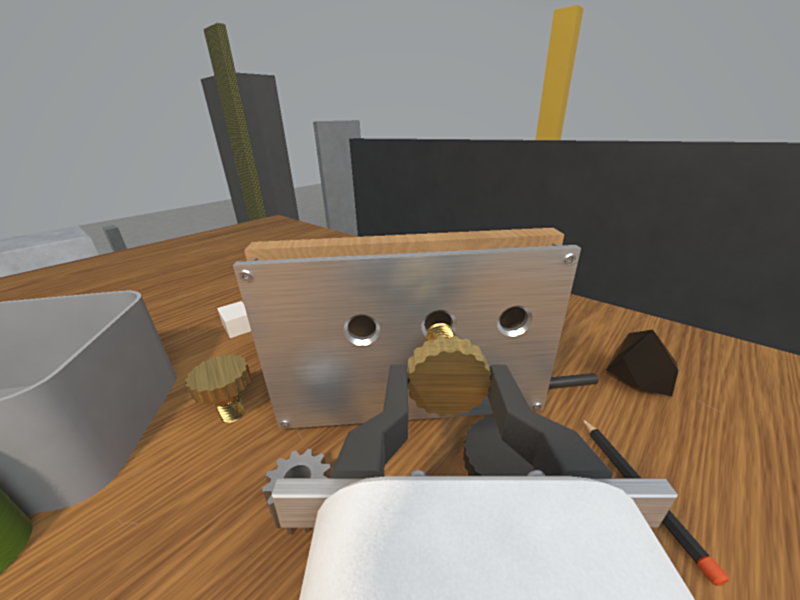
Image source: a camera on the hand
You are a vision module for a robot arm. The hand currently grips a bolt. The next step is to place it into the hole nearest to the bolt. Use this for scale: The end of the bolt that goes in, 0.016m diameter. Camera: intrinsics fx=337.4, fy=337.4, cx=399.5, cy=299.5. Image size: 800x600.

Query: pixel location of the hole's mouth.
(439, 325)
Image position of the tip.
(439, 334)
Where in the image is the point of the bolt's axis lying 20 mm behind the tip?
(444, 356)
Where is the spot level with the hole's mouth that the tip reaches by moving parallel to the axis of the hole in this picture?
(436, 325)
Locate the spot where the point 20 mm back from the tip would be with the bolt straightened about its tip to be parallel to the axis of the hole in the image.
(446, 356)
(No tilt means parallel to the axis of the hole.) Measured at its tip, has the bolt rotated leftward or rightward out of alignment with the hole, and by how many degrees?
Rightward, 3°
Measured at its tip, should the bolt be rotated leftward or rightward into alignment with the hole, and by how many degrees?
Leftward, 3°
